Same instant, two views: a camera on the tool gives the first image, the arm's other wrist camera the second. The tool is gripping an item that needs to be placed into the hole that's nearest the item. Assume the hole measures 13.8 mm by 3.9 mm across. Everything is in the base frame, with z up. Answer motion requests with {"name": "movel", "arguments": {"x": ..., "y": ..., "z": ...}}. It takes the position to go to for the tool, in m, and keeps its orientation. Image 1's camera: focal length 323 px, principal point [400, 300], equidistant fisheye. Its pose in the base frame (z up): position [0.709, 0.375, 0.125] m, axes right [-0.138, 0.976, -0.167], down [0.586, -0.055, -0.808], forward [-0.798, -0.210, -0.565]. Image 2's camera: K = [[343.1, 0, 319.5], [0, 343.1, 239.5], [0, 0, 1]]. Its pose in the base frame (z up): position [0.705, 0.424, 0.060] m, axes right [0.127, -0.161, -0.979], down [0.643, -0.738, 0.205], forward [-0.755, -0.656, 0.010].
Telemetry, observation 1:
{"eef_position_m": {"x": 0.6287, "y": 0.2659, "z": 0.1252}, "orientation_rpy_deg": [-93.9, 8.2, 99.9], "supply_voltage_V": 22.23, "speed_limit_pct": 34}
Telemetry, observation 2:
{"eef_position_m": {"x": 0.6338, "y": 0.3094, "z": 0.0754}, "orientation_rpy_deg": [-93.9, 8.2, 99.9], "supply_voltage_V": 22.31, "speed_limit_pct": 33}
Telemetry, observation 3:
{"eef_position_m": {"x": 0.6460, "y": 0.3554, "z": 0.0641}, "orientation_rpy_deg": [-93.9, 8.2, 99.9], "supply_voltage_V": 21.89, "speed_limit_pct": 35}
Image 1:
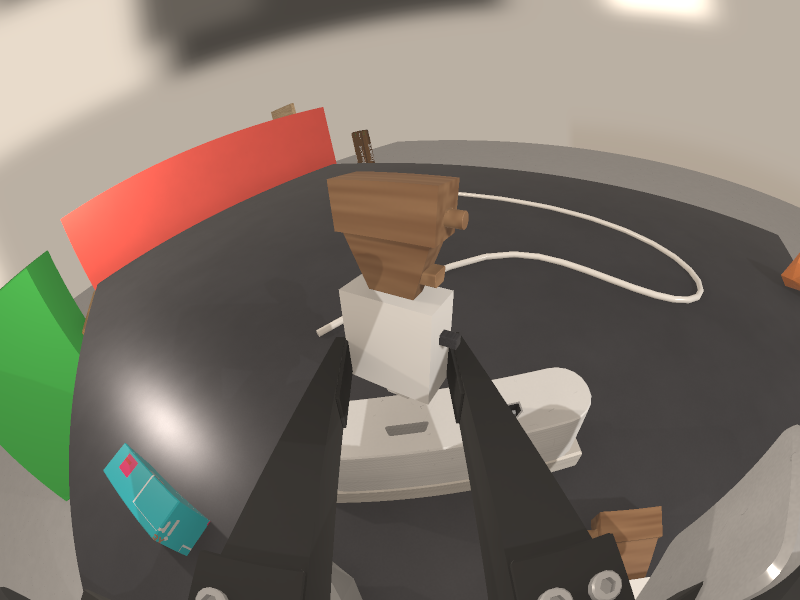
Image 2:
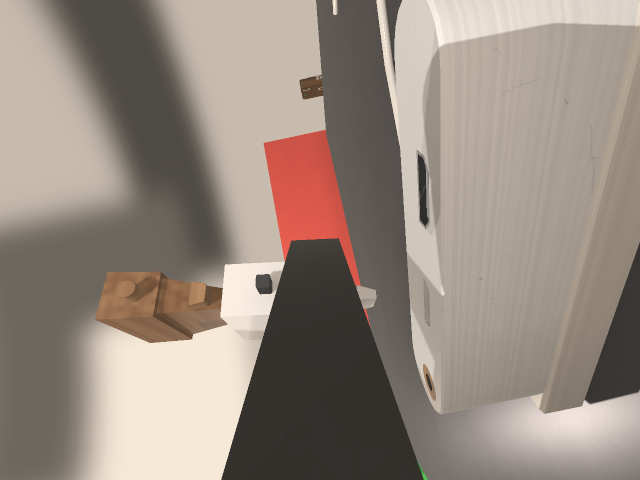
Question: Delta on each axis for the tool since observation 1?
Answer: {"x": 0.0173, "y": 0.0895, "z": -0.0611}
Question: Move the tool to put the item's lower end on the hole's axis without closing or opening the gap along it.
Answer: {"name": "movel", "arguments": {"x": 0.6517, "y": 0.3566, "z": 0.0641}}
